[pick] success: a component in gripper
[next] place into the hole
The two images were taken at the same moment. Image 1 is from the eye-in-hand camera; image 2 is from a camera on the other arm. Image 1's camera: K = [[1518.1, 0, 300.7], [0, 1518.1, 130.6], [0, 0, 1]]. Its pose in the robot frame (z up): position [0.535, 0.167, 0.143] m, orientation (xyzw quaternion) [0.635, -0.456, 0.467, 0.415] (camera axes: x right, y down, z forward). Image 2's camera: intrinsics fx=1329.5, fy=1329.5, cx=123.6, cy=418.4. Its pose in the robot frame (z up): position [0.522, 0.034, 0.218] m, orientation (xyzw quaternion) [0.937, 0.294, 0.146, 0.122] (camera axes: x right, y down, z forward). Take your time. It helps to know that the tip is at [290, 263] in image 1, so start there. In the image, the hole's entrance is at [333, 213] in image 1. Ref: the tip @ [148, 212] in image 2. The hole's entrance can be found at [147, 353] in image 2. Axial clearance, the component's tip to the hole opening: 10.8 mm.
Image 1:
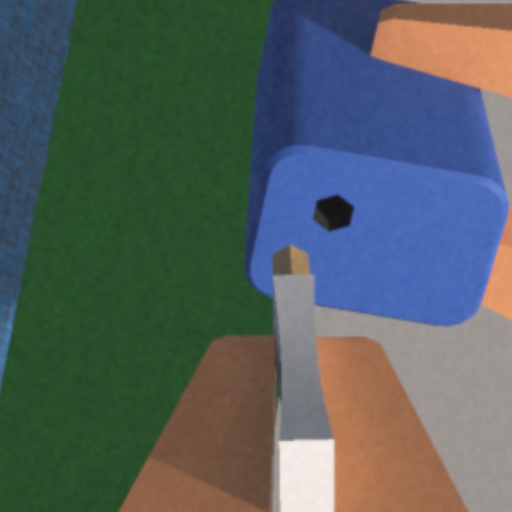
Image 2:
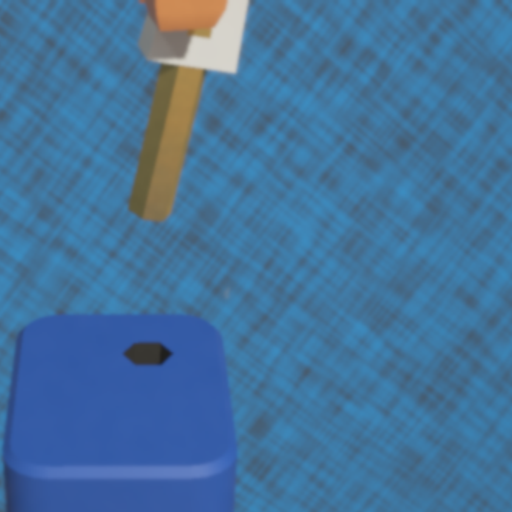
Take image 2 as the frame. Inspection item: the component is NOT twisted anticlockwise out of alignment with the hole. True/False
False
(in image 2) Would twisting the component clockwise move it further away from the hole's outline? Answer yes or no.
No
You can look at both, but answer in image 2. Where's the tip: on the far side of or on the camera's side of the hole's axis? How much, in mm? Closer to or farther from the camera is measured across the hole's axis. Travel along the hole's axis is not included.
far side, 4.2 mm
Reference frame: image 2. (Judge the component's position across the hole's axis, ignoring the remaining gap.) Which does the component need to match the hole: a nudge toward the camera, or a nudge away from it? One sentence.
It needs a nudge toward the camera.
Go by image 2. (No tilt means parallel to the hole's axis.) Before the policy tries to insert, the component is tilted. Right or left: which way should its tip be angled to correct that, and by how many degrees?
Right, 12 degrees
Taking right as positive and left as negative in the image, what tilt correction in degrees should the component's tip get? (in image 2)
12°
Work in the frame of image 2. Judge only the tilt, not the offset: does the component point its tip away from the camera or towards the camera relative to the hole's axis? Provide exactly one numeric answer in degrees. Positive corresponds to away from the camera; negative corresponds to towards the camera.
-1
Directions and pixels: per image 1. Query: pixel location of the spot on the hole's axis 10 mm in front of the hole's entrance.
[335, 266]
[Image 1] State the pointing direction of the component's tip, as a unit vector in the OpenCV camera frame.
[-0.03, -0.25, 0.97]
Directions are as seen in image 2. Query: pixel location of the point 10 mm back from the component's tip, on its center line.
[177, 95]
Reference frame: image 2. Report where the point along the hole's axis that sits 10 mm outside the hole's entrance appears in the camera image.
[148, 244]
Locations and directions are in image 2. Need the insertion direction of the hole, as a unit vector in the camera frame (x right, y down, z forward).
[0.00, 0.84, 0.54]
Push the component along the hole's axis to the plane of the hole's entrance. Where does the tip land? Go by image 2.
[147, 328]
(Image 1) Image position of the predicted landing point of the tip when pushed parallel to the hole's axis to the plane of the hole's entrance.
[291, 205]
